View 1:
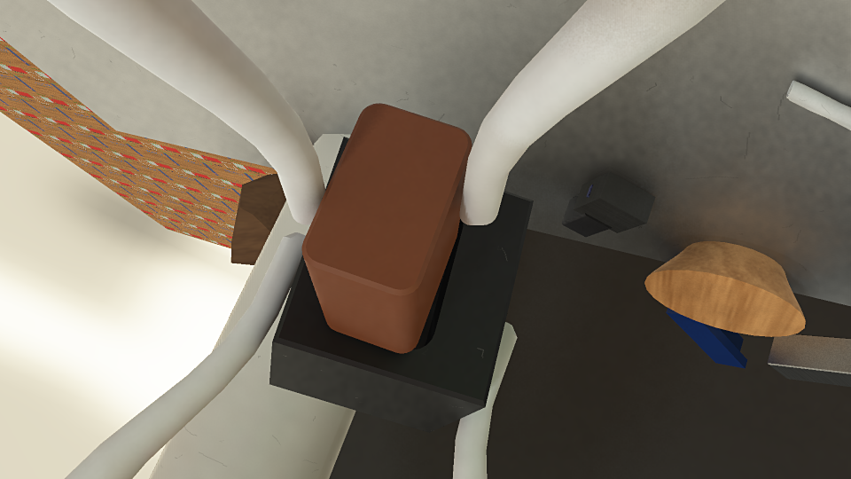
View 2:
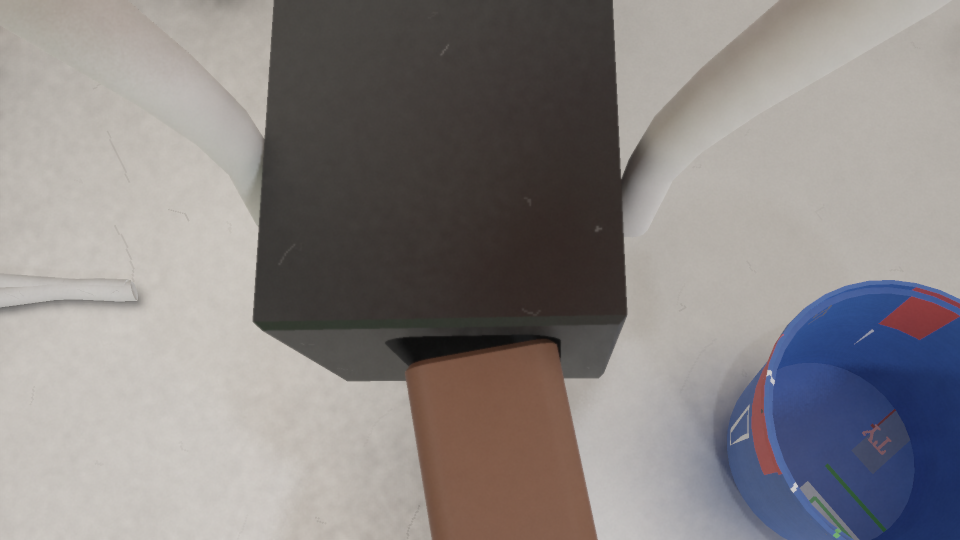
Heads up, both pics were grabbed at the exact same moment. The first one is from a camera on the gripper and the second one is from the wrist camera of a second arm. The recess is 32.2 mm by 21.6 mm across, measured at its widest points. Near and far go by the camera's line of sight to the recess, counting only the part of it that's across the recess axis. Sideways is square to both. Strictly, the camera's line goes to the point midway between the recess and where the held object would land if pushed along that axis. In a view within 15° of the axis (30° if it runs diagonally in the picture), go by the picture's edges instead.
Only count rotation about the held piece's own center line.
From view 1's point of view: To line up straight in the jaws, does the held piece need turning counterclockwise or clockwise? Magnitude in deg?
Counterclockwise, 20°
